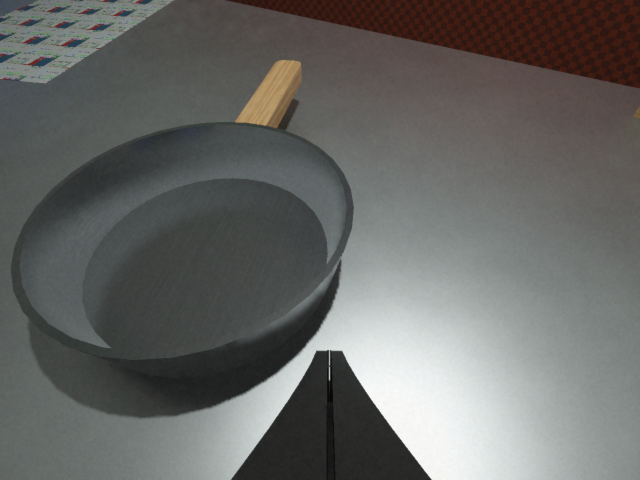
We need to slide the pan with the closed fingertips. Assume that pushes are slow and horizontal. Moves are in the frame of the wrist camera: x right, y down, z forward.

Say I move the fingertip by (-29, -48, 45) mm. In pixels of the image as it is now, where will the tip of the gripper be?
(273, 249)

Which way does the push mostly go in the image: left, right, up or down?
up

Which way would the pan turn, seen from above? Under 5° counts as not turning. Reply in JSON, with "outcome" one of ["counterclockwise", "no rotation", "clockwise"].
{"outcome": "counterclockwise"}
